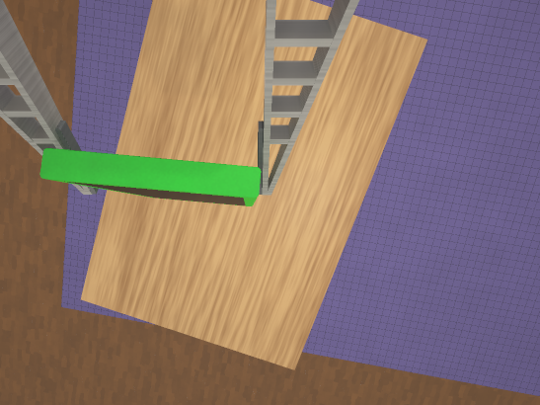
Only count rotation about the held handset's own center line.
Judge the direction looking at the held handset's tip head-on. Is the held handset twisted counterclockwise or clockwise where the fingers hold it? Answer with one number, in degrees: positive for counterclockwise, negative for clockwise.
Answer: +5

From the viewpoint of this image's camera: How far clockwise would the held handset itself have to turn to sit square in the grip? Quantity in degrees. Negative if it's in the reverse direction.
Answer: -5
